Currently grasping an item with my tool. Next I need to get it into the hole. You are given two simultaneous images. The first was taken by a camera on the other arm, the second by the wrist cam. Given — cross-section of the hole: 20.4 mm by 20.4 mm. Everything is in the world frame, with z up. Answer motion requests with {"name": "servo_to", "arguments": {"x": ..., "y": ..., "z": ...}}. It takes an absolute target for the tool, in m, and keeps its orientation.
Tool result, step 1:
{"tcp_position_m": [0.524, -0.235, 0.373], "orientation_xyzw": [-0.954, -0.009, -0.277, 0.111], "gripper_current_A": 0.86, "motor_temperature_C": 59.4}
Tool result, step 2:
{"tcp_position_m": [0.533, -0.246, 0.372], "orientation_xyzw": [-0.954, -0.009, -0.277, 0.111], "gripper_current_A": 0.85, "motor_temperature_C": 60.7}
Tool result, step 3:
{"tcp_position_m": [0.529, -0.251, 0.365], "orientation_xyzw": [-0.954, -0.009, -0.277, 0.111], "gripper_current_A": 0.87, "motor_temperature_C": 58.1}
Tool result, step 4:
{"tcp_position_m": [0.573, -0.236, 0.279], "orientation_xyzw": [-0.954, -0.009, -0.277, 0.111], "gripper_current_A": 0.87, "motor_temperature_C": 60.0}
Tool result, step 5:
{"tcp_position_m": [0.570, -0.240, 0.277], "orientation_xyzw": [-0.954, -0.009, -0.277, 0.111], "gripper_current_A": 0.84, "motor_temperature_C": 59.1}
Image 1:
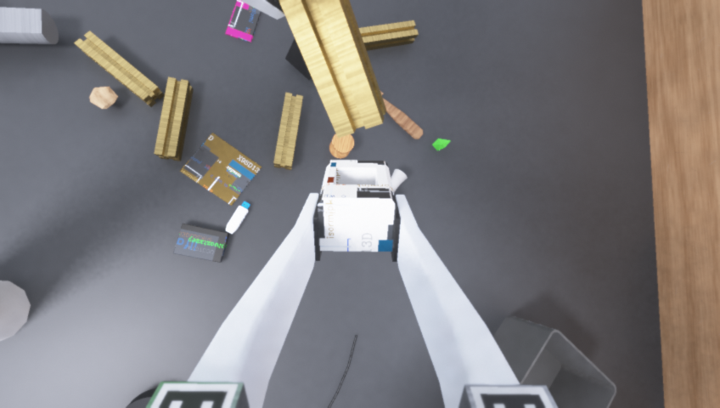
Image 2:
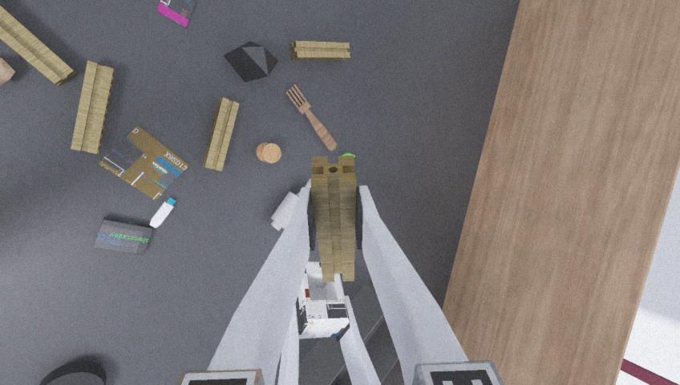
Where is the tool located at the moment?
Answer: [0.570, -0.240, 0.277]
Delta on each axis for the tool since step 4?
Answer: [-0.003, -0.004, -0.002]
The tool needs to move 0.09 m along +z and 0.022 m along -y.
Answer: {"name": "servo_to", "arguments": {"x": 0.570, "y": -0.262, "z": 0.367}}
